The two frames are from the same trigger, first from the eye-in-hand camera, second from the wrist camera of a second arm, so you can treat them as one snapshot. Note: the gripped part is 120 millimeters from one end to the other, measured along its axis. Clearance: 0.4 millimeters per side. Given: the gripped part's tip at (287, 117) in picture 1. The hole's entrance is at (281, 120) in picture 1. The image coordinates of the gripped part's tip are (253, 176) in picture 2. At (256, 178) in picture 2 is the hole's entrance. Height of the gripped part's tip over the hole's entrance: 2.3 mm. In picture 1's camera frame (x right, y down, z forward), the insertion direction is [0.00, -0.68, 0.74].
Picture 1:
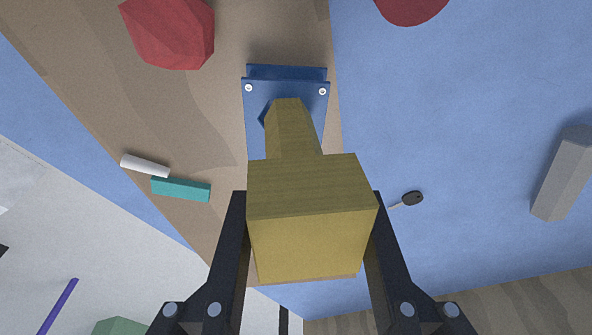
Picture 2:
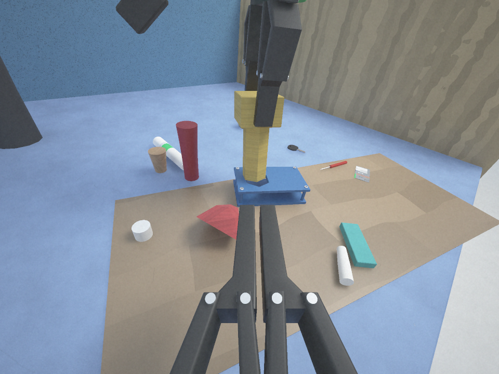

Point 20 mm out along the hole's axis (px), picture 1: (280, 134)
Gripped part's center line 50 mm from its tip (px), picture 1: (294, 155)
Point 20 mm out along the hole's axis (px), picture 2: (258, 168)
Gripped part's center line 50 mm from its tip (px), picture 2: (255, 146)
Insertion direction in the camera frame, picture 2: [-0.09, 0.79, 0.61]
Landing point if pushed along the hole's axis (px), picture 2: (253, 177)
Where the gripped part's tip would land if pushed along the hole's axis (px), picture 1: (287, 115)
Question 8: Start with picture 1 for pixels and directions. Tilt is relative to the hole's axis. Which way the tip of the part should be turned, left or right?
It should be turned to the right.
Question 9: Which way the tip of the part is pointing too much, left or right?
It points too much to the left.
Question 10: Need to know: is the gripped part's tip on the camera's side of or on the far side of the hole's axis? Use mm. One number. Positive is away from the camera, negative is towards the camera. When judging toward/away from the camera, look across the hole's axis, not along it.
-4.5
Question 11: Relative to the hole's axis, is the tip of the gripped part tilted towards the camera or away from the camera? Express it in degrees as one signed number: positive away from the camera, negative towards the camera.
2.6
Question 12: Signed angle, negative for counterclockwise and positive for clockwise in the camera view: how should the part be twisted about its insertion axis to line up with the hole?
3.2°
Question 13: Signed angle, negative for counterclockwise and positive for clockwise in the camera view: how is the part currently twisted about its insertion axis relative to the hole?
-3.2°
